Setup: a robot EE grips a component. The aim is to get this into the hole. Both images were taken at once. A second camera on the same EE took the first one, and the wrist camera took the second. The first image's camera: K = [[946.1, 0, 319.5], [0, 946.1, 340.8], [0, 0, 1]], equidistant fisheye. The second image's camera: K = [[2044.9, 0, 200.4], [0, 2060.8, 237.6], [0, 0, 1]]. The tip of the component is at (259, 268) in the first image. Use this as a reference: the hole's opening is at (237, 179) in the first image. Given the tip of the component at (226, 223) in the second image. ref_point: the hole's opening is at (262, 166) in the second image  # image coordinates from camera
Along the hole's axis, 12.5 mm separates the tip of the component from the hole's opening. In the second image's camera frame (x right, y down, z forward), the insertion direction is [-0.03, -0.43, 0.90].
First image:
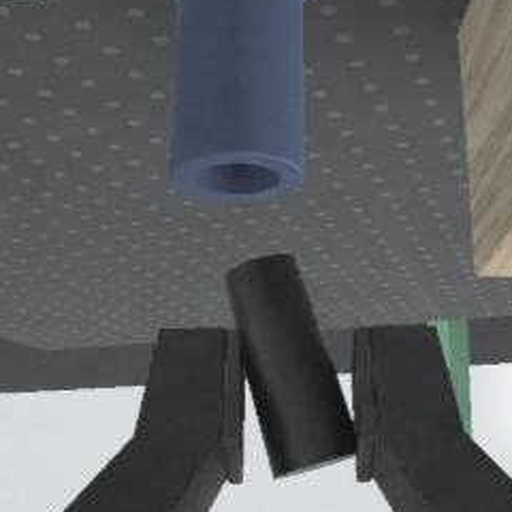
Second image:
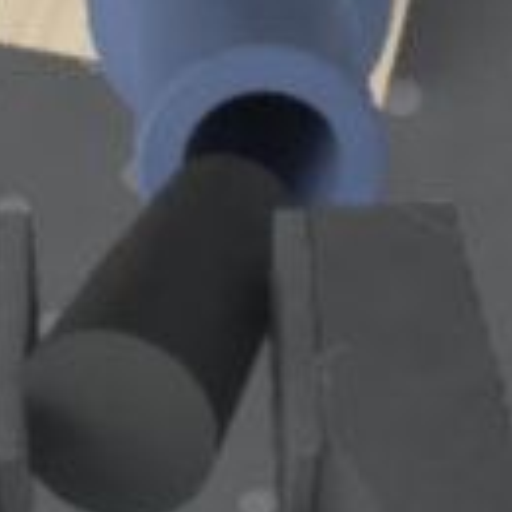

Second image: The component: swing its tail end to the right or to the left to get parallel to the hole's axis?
Right

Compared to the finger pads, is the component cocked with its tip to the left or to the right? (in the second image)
Right

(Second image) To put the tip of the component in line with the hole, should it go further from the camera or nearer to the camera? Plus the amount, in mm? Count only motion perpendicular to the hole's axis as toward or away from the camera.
Further, 1.5 mm

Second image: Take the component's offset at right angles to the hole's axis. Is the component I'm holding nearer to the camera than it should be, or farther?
It's nearer than it should be.

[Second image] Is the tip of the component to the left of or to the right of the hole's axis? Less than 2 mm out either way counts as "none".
Left
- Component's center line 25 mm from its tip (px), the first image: (311, 443)
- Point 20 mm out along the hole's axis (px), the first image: (236, 319)
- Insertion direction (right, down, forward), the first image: [-0.02, -0.98, 0.19]
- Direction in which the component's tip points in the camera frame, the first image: [-0.29, -0.94, 0.18]
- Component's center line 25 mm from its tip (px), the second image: (126, 401)
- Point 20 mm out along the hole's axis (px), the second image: (278, 288)
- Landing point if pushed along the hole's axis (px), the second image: (220, 151)
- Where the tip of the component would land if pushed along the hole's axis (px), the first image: (259, 182)

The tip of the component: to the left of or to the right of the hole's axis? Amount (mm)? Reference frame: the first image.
Right, 3.2 mm

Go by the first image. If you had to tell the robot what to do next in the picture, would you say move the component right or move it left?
I'd say move it left.
